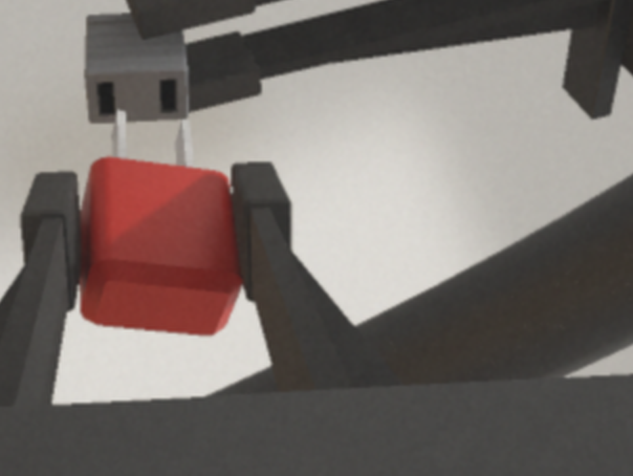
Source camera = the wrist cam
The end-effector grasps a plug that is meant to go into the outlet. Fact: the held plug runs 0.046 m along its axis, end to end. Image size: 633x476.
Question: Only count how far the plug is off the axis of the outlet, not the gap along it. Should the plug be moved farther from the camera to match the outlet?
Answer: Yes
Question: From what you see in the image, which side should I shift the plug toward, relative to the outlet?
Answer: The left
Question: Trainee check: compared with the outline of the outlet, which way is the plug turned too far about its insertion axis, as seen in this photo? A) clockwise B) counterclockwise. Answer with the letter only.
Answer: A
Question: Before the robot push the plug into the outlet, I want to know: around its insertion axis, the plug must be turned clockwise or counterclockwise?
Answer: Counterclockwise
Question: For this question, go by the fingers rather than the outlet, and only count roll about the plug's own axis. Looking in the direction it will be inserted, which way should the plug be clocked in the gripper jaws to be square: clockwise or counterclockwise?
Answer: Counterclockwise
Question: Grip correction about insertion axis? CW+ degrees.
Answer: -14°
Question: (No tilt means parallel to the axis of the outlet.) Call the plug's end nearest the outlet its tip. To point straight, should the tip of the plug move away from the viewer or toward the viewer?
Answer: away
